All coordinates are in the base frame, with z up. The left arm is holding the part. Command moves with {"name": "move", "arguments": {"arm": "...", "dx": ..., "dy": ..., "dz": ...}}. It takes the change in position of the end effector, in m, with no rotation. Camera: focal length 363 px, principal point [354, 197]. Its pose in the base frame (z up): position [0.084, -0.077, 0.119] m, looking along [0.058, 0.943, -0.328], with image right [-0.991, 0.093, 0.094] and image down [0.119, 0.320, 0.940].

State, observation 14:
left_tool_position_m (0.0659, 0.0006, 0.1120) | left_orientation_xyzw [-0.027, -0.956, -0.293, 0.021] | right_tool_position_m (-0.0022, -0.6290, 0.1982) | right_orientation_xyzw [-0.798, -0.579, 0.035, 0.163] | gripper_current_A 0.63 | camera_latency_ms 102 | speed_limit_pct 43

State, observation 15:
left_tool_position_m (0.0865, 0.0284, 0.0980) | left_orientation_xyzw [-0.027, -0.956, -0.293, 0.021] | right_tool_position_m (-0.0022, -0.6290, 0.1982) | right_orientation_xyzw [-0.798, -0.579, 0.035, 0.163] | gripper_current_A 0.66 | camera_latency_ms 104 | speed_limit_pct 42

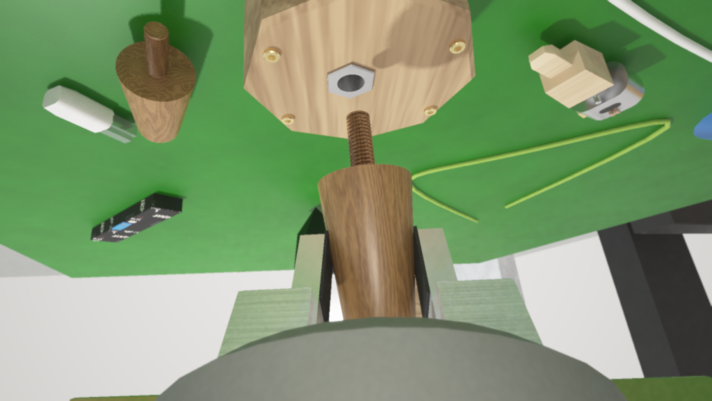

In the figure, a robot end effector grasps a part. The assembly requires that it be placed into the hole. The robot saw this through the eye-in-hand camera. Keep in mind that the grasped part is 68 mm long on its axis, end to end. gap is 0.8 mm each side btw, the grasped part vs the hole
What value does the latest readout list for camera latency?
104 ms
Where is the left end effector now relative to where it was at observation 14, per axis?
(0.0206, 0.0278, -0.0140)
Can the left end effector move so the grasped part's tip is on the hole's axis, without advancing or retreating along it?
{"name": "move", "arguments": {"arm": "left", "dx": 0.0011, "dy": 0.0016, "dz": 0.0000}}
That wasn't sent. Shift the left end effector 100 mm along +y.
{"name": "move", "arguments": {"arm": "left", "dx": 0.0000, "dy": 0.1000, "dz": 0.0000}}
